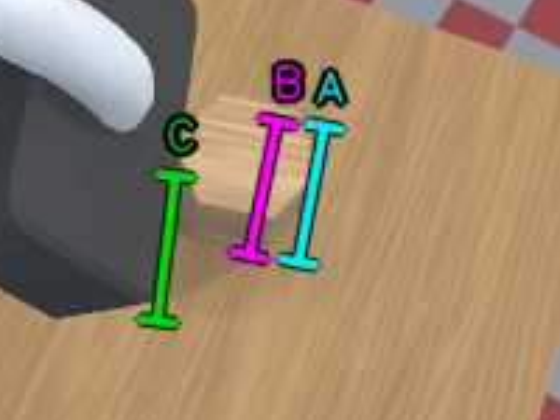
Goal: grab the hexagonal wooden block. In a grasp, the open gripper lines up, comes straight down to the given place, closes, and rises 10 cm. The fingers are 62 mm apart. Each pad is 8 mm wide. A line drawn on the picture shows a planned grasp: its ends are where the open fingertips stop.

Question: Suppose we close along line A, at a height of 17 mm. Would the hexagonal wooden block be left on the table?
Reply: Yes.
